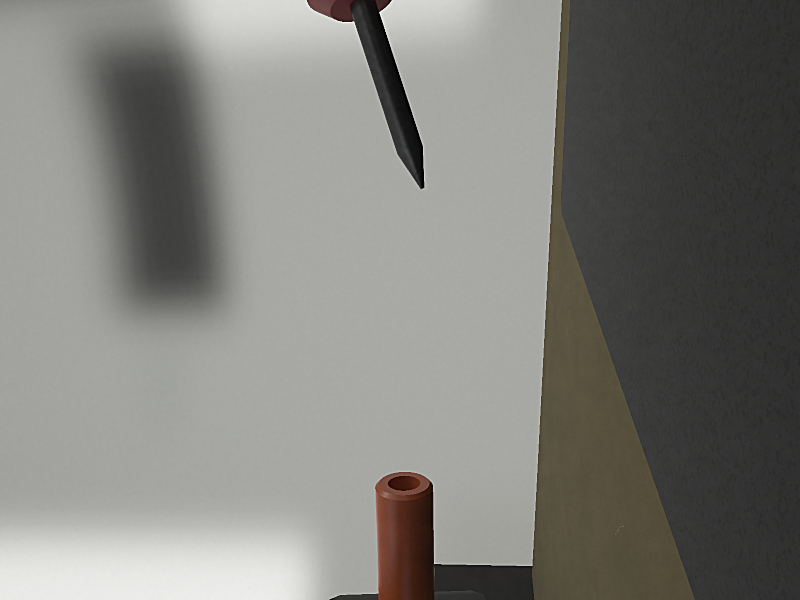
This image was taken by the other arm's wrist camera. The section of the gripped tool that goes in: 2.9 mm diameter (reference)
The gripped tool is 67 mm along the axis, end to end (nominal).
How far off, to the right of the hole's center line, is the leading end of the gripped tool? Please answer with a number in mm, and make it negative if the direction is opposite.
3
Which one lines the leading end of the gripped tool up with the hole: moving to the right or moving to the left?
left
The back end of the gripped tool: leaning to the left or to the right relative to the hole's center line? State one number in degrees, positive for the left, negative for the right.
17
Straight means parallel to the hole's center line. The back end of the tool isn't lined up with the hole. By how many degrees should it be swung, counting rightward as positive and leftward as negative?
+17°
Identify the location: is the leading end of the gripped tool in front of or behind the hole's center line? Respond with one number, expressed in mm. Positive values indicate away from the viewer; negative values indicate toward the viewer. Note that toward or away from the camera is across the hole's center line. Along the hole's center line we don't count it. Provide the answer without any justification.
4
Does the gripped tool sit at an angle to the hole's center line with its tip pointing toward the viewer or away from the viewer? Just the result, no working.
toward
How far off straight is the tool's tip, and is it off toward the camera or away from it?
9°, toward the camera
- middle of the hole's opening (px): (404,483)
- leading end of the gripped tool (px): (422,188)
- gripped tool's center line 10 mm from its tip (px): (394,100)
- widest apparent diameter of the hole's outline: 33 px
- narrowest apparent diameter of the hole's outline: 15 px
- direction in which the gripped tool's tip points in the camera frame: [0.31, 0.95, 0.00]
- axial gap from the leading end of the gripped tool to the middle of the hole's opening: 32 mm
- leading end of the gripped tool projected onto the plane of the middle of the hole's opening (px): (426,468)
